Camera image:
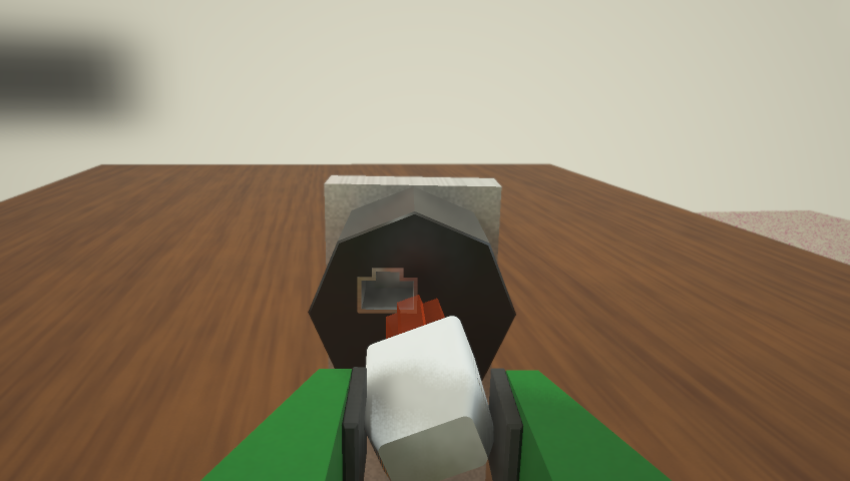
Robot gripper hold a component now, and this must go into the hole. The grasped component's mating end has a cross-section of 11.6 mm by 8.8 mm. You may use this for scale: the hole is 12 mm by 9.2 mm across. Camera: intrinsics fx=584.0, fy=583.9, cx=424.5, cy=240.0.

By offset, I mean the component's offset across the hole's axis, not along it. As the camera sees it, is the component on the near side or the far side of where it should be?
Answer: the far side
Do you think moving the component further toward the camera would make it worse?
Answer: No
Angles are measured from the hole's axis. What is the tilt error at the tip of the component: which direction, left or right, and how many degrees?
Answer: Left, 2°
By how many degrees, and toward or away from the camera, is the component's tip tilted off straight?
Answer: 3 degrees, toward the camera.
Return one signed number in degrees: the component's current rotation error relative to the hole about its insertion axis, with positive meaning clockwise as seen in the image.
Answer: -21
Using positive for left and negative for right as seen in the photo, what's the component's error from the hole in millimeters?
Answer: -6.7 mm
